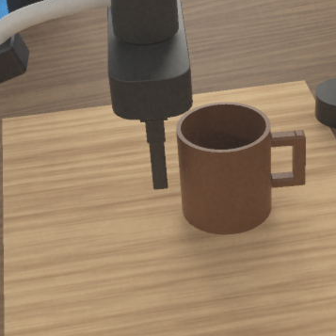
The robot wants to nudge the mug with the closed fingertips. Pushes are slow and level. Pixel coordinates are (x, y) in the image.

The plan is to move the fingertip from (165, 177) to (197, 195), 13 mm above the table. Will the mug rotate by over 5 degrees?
Yes
